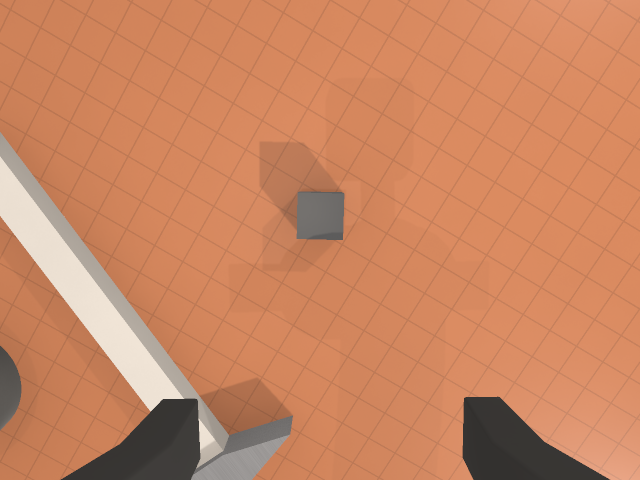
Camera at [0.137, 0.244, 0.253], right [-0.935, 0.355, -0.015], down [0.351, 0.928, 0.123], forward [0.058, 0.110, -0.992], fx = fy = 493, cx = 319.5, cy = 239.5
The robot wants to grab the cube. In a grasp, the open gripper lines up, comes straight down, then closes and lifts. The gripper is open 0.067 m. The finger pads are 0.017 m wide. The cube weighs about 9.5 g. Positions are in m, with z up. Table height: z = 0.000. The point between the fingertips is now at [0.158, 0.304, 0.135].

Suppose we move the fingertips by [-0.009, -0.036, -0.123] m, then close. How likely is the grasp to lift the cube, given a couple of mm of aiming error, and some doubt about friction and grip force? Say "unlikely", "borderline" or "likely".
likely

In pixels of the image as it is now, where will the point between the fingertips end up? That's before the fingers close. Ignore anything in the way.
[320, 233]

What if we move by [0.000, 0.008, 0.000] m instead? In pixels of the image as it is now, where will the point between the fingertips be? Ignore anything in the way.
[341, 456]

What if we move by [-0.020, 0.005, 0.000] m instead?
[411, 420]

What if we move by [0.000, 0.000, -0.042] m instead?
[329, 366]

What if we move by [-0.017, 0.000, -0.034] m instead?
[380, 357]
